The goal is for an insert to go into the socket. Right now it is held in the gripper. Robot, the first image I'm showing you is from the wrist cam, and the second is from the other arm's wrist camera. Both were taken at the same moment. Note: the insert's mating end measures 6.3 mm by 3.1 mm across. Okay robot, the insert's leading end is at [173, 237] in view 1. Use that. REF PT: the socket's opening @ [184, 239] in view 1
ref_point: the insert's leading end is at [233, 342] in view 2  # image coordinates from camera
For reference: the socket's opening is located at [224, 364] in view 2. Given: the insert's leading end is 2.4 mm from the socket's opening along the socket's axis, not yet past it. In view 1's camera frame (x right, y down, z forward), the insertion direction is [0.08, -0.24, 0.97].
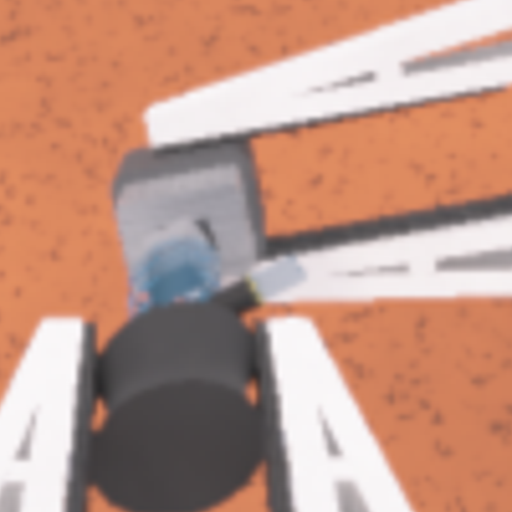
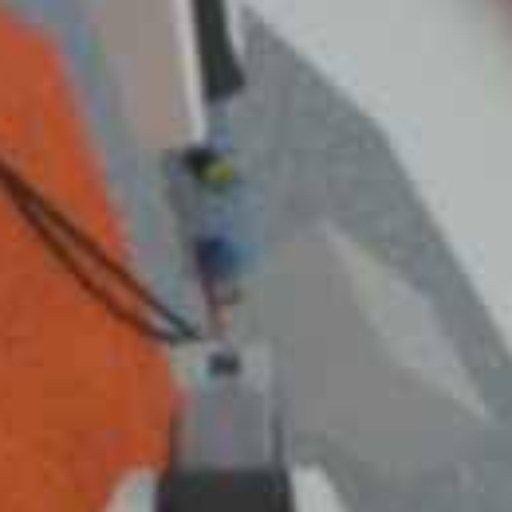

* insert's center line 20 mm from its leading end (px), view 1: [174, 322]
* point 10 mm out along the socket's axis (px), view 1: [179, 263]
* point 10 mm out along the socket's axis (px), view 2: [224, 281]
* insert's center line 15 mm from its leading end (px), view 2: [209, 218]
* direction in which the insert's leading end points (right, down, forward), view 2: [0.18, 0.88, 0.44]
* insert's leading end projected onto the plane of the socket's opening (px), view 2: [233, 360]
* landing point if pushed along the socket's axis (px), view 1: [174, 232]

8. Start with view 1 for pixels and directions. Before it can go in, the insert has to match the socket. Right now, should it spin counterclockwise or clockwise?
clockwise

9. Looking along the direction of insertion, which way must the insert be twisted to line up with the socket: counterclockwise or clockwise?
clockwise

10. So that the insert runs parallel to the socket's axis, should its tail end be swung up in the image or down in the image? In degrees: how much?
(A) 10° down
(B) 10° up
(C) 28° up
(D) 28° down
B

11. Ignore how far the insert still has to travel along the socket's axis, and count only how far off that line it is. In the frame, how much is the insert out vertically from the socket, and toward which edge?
1 mm, toward the top edge

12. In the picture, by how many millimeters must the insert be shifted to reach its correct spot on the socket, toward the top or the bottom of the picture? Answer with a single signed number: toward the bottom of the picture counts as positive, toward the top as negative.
+1 mm

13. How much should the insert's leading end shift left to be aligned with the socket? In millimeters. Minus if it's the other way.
-1

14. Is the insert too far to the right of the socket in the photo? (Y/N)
N

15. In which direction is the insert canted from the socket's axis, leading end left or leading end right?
left

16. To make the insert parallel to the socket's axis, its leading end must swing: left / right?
right

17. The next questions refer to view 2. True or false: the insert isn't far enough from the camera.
False

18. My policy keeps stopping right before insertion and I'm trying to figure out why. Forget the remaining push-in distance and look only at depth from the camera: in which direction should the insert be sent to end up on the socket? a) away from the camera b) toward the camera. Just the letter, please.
b
